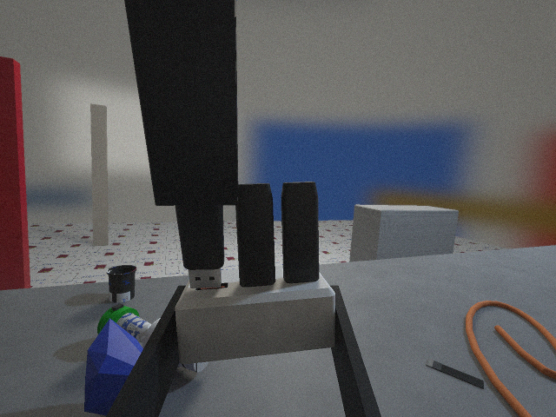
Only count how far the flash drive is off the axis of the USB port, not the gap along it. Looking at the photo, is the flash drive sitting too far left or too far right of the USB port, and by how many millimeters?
Too far left, 2.3 mm

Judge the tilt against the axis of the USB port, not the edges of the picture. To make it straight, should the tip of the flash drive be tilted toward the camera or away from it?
The tip should be tilted 27° toward the camera.
